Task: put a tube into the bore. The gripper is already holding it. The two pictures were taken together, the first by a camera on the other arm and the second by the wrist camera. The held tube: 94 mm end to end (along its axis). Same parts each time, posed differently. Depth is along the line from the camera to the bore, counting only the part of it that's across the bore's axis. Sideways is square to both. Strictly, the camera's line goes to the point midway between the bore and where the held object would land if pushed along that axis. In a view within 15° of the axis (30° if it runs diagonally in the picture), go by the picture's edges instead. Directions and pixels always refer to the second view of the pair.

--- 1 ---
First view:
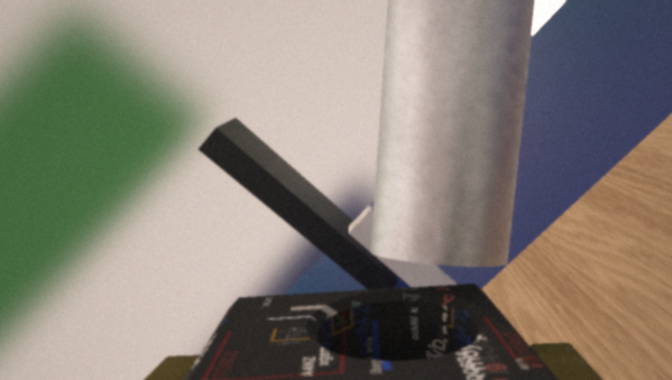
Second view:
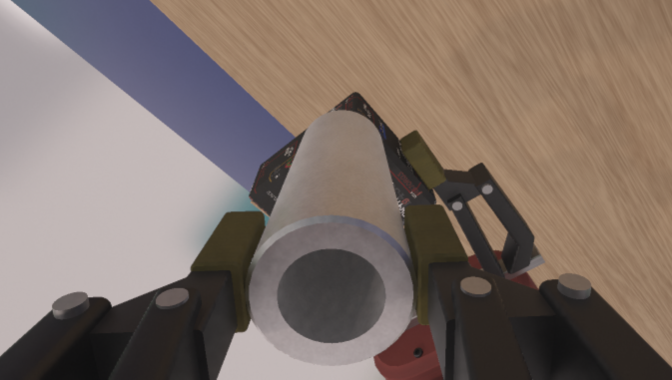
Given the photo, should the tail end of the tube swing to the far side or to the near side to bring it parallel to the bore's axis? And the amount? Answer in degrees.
far side, 11 degrees

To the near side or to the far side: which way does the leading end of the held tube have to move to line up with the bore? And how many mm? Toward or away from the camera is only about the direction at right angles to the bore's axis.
far side, 20.4 mm

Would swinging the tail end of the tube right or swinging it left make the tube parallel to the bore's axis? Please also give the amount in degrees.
0 degrees

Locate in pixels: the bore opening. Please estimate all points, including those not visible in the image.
(347, 184)

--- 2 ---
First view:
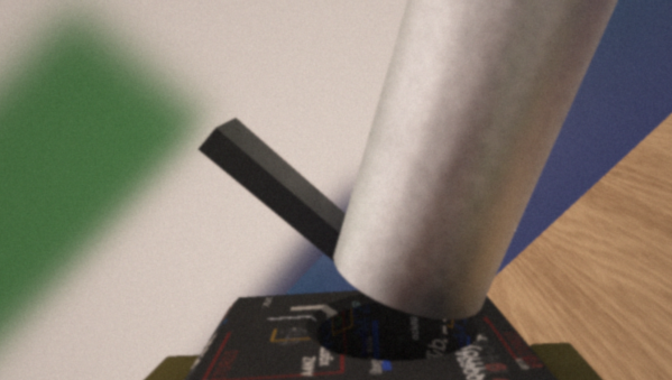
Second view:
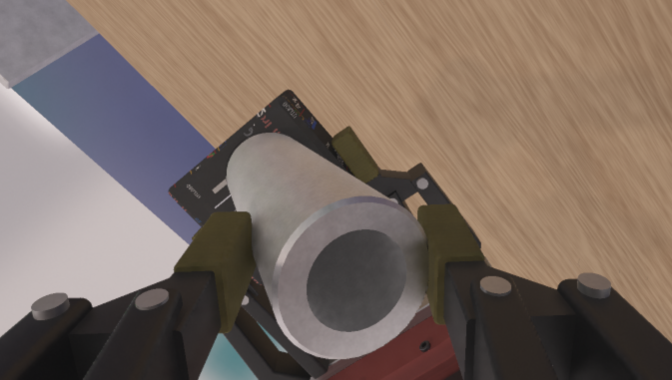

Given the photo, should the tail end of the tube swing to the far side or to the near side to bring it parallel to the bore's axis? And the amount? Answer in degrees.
far side, 15 degrees

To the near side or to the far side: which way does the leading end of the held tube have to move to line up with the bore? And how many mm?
far side, 3.6 mm

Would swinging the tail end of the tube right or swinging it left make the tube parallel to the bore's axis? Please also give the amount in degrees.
left, 15 degrees

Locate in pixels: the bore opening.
(272, 176)

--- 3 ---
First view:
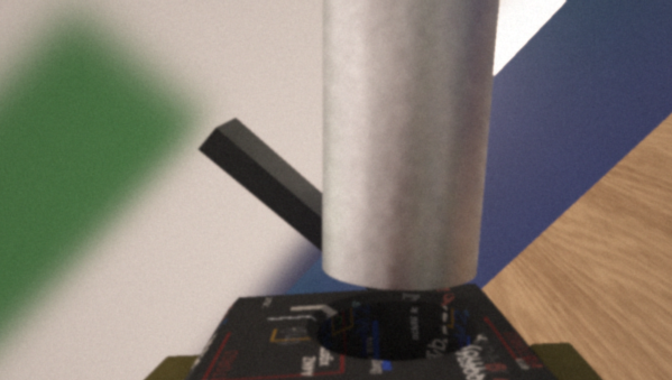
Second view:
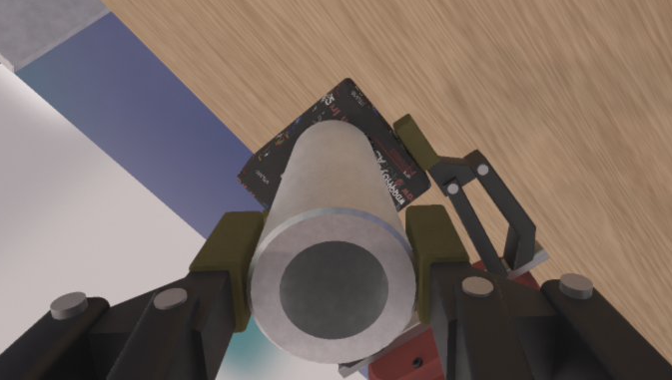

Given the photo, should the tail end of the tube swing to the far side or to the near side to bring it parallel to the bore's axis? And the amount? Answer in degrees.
far side, 3 degrees

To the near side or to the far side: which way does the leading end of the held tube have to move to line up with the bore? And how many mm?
far side, 3.9 mm

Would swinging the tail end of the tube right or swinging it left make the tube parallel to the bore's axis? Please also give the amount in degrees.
left, 2 degrees

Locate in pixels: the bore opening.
(338, 162)

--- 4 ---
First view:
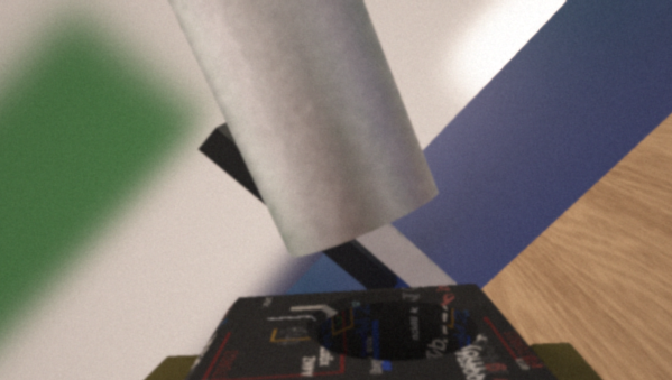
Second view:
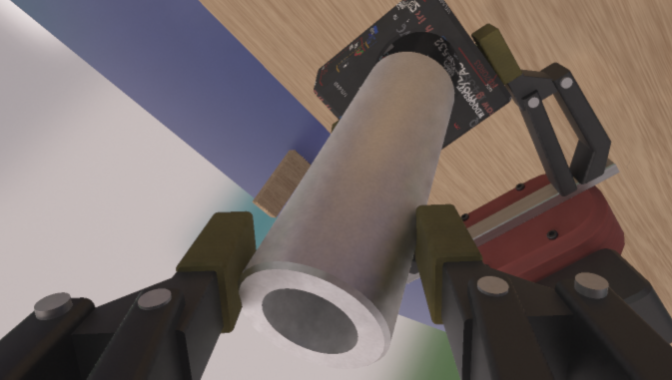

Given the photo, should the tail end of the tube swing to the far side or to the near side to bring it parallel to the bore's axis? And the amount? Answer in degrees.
near side, 1 degree

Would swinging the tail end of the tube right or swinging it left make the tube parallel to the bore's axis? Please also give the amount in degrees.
right, 21 degrees

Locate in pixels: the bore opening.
(420, 74)

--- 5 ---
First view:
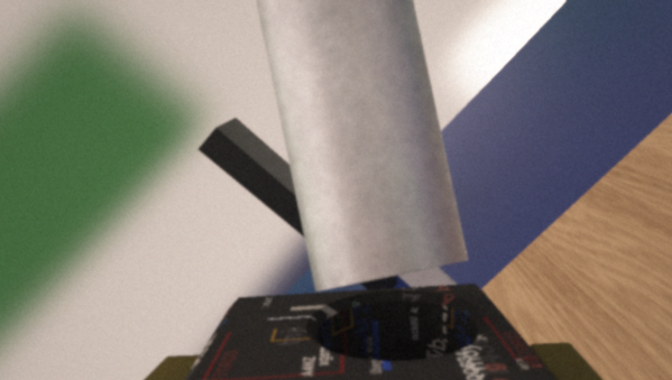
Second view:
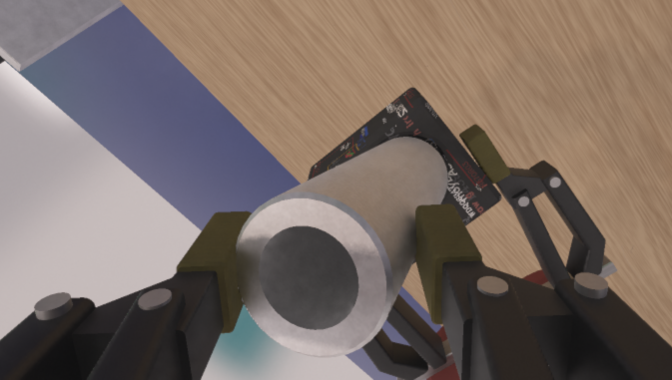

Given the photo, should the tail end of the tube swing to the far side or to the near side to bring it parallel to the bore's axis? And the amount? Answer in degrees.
far side, 14 degrees

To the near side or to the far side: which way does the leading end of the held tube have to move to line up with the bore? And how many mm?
far side, 2.8 mm

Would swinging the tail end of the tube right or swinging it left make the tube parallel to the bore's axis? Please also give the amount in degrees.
right, 14 degrees

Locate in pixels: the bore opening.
(409, 175)
